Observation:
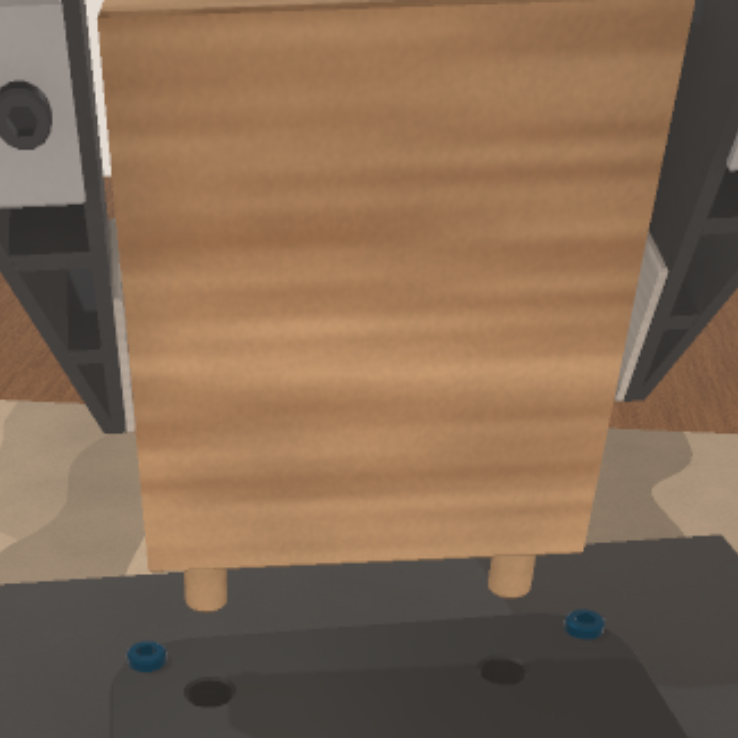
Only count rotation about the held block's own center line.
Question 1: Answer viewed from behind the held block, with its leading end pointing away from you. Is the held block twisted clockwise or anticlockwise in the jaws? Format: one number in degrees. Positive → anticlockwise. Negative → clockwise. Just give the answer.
-3

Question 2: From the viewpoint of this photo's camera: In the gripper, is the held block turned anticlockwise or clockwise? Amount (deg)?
Clockwise, 3°

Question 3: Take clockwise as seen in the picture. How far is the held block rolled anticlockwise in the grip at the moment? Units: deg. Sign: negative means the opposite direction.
-3

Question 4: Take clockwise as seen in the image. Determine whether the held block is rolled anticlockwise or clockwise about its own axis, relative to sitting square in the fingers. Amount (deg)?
Clockwise, 3°
